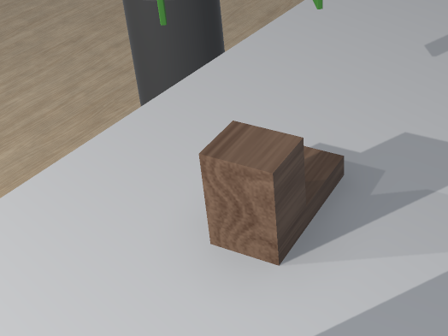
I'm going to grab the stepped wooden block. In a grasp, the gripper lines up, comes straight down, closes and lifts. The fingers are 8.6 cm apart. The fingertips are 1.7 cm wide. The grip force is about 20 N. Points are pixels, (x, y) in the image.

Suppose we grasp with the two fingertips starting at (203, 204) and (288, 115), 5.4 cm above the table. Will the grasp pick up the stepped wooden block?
Yes
